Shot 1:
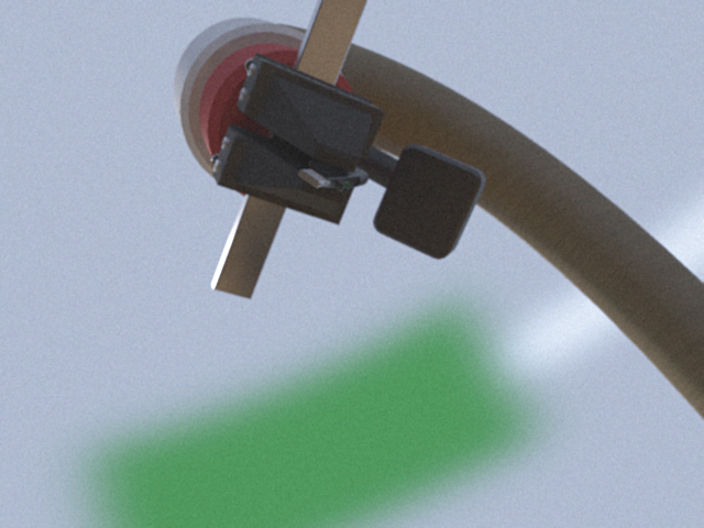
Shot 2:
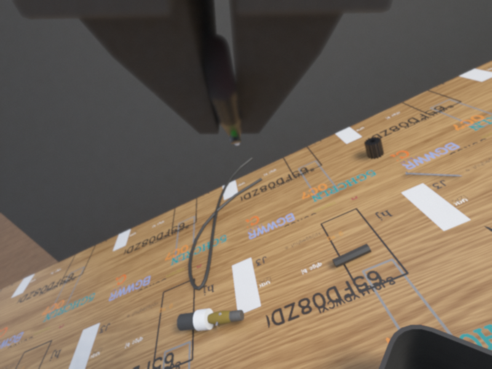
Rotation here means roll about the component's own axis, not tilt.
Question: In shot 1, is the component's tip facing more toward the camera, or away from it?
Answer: Toward
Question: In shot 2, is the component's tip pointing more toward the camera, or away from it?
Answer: Away
